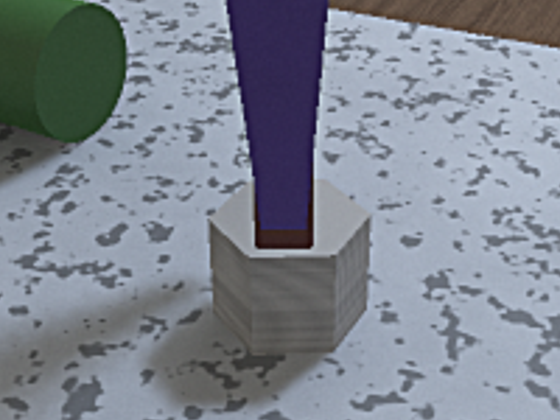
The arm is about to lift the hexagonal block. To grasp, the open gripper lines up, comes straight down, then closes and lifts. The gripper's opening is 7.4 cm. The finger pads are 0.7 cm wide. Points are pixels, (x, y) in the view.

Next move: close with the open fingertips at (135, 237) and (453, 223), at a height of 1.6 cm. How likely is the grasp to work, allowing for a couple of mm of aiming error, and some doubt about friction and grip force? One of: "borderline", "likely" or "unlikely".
borderline
